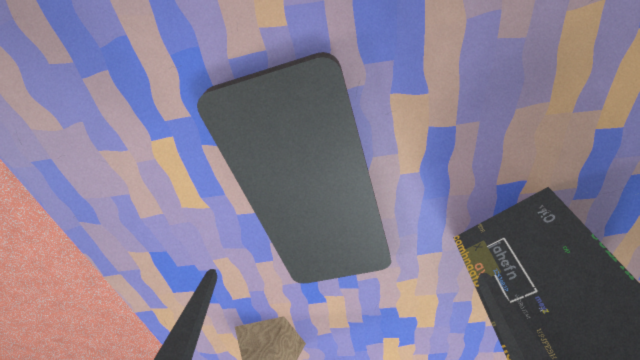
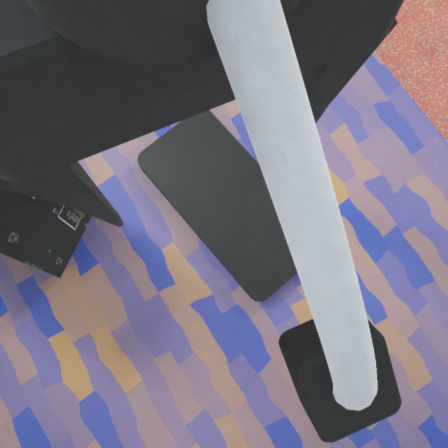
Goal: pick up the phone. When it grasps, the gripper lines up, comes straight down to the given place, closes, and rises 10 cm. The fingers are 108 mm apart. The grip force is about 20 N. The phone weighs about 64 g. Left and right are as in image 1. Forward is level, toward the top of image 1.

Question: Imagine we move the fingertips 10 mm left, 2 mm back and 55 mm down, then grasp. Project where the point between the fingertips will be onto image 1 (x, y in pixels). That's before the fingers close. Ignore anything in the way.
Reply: (323, 194)

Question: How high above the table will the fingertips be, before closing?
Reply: 5 mm

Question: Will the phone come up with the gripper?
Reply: Yes.
